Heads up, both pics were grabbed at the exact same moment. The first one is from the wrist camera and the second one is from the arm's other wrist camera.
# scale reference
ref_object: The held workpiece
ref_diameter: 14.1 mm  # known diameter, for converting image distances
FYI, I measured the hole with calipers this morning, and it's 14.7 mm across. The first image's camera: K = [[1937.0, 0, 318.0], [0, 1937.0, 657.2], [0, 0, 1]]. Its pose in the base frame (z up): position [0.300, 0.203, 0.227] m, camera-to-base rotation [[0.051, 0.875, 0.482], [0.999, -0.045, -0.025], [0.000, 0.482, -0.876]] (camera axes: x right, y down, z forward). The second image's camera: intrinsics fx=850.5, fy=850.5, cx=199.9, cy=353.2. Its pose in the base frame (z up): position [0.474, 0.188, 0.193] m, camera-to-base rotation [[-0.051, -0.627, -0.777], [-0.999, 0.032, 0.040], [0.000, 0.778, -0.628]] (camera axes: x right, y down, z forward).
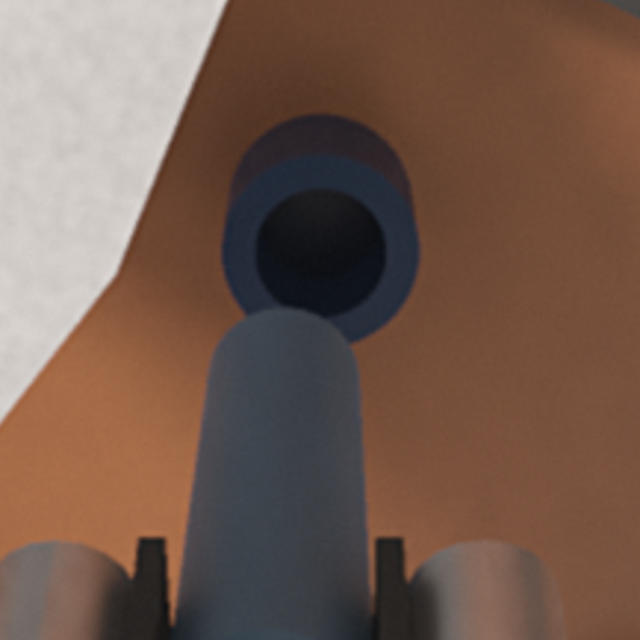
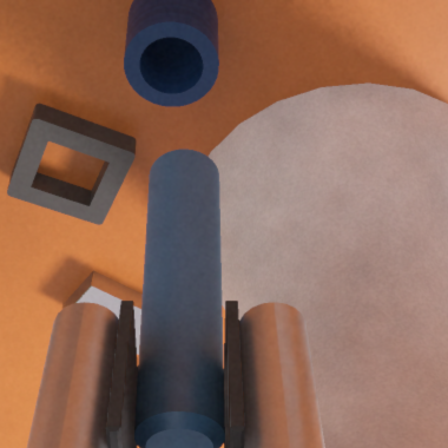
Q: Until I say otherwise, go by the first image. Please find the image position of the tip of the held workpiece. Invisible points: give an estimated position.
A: (284, 374)

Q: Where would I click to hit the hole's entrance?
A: (320, 254)

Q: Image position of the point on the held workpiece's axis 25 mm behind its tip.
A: (279, 482)

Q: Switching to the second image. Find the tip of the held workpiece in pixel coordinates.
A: (184, 171)

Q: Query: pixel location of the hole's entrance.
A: (171, 66)

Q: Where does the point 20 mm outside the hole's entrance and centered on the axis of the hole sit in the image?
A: (169, 118)

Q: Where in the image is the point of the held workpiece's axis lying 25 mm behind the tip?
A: (182, 259)

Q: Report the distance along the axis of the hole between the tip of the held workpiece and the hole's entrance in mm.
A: 38 mm

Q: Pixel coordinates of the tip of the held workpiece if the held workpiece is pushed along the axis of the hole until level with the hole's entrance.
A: (186, 66)

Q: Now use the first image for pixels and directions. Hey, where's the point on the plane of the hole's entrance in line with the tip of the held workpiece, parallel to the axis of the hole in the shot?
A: (289, 253)

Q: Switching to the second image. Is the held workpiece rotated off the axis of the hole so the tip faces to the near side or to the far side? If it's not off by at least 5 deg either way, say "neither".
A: neither

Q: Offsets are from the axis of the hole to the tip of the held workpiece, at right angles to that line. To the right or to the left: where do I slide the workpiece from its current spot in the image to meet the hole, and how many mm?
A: To the left, 3 mm

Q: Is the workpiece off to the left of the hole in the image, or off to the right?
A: It's off to the right.
